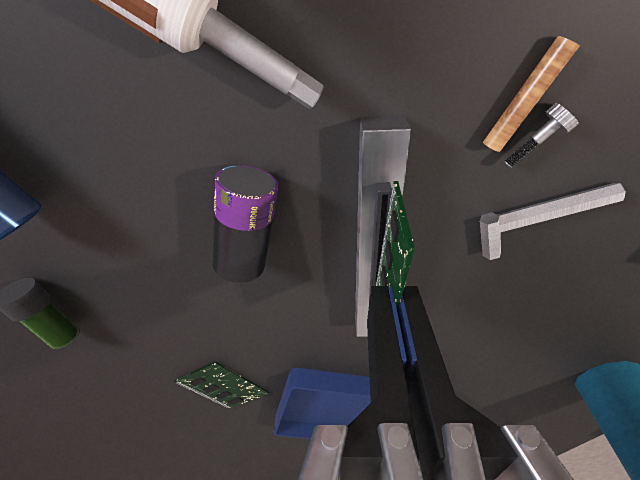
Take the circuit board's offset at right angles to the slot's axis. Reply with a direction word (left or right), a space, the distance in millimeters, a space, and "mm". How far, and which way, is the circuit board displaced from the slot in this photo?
right 2.2 mm
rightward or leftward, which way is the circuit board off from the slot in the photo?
rightward
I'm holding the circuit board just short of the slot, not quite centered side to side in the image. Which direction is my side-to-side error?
Rightward.
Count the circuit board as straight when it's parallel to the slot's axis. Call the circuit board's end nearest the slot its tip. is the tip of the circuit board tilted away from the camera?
no
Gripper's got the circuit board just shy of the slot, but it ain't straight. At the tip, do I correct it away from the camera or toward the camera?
Away
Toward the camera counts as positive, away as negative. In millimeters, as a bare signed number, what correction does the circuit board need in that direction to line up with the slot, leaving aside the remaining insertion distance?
-14.6
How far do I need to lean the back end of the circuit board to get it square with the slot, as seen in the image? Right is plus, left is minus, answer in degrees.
2°
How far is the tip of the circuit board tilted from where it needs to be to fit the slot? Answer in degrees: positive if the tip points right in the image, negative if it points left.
+2°
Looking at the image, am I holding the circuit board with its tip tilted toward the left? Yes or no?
No
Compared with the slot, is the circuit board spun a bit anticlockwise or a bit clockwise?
clockwise
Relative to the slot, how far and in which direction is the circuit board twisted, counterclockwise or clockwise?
It's twisted 2° clockwise.
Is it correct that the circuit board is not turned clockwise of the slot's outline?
No
